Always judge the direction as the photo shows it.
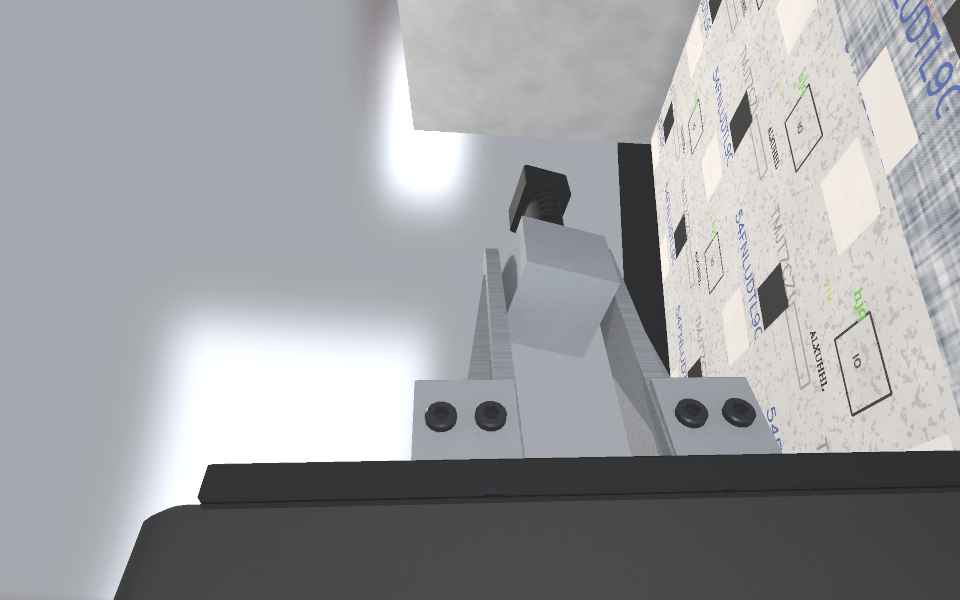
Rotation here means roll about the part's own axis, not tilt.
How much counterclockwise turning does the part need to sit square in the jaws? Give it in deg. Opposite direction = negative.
13.4
